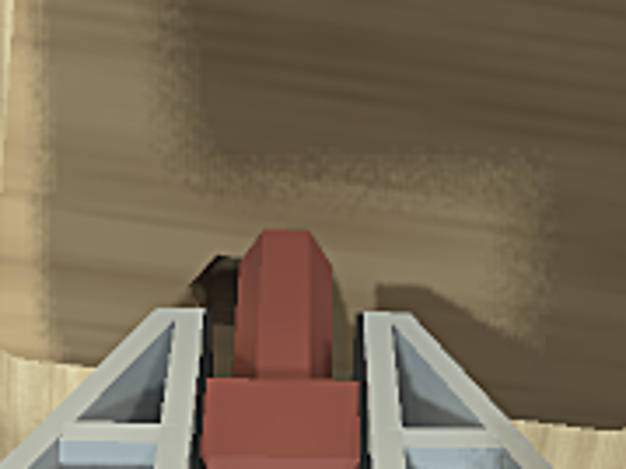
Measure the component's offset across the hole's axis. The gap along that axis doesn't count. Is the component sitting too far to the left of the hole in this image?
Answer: No

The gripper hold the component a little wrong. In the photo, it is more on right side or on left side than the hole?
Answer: Right side

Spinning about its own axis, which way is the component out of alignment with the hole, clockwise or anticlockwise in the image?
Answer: It's out anticlockwise.

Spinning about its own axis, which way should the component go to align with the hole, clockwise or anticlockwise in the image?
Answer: It should go clockwise.

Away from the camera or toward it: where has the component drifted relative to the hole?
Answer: Toward it

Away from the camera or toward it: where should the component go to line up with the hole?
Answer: Away from it

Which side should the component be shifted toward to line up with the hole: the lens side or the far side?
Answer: the far side
